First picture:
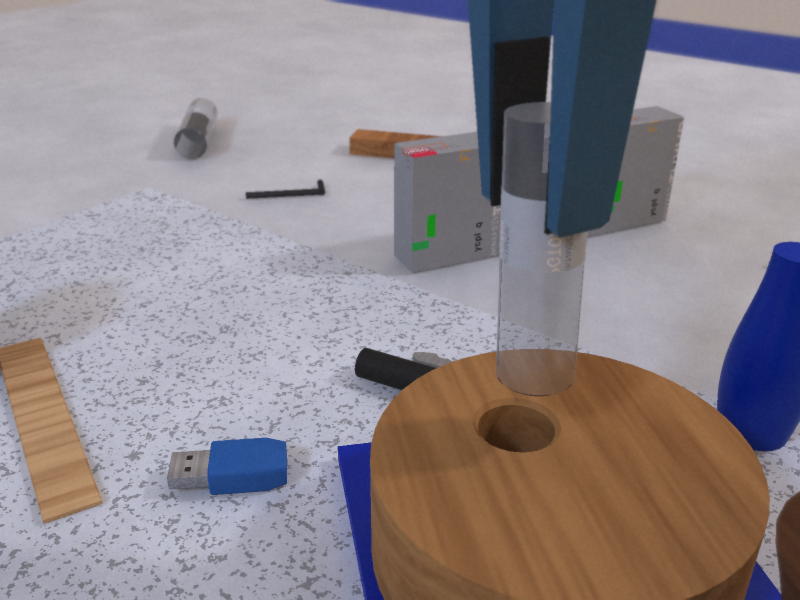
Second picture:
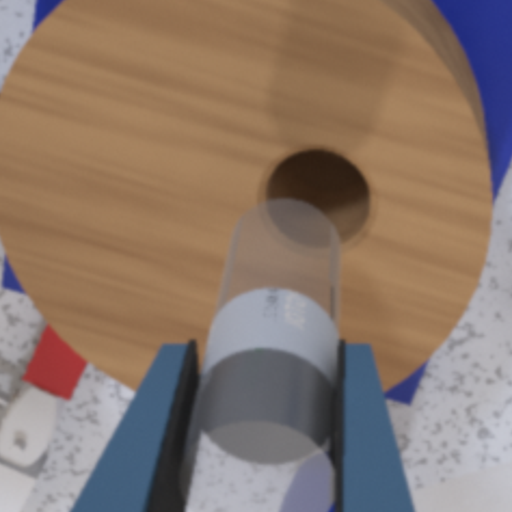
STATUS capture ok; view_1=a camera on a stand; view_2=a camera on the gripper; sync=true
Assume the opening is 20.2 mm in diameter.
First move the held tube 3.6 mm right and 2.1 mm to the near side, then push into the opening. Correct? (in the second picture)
No. Swing the held tube's back end 3 degrees left, pivoting on its tip. Then make that move, and slide it straight in.
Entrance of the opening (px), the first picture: [516, 423]
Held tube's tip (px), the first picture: [535, 377]
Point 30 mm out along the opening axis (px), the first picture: [525, 325]
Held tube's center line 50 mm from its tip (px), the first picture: [546, 184]
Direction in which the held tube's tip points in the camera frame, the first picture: [0.02, 0.90, 0.44]
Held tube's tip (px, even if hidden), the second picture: [285, 248]
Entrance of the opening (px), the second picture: [317, 203]
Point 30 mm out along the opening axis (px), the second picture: [300, 277]
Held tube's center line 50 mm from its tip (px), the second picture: [266, 410]
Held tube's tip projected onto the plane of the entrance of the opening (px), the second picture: [296, 208]
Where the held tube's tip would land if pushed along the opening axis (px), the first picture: [529, 431]
